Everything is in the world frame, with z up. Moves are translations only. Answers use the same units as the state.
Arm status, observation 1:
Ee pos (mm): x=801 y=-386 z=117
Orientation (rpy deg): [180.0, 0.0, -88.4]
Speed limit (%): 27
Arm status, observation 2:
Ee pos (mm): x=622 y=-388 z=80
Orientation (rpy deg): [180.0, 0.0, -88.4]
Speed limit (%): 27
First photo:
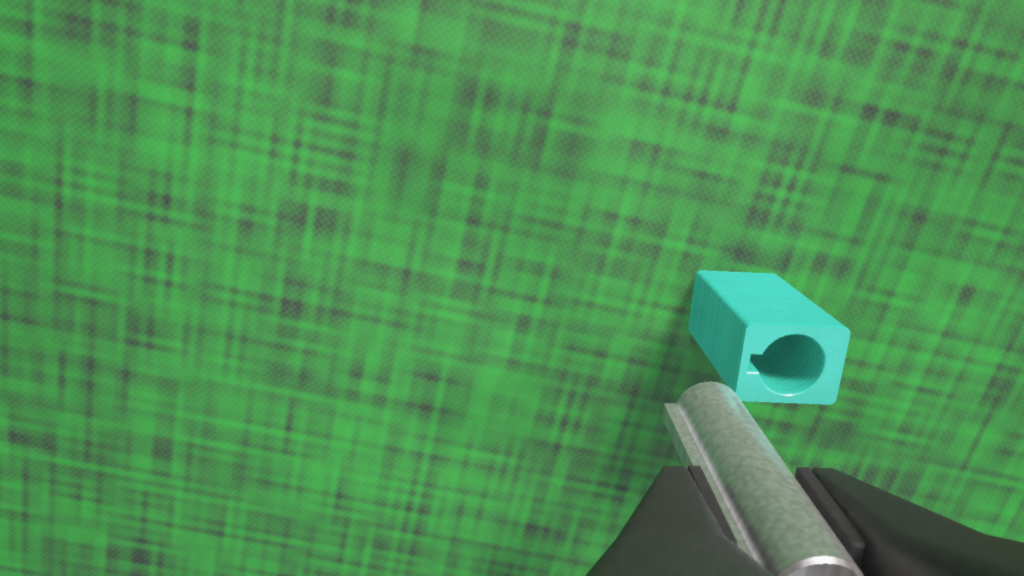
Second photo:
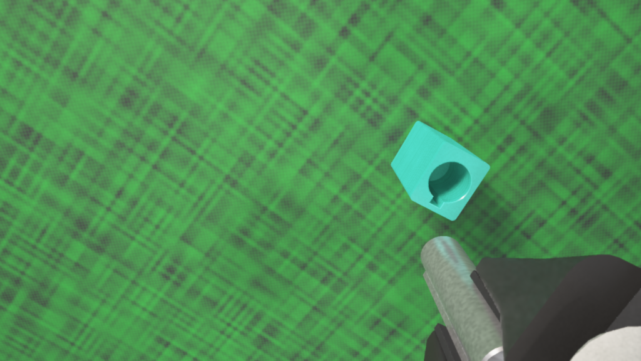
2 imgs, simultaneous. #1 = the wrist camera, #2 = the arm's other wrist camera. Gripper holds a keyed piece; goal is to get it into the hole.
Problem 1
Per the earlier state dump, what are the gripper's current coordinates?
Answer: x=622 y=-388 z=80
